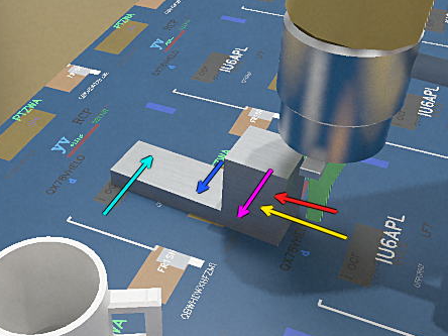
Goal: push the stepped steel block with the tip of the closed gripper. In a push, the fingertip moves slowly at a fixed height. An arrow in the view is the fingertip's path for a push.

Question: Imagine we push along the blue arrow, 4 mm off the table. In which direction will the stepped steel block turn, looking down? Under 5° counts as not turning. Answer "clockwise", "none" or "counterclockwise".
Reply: counterclockwise
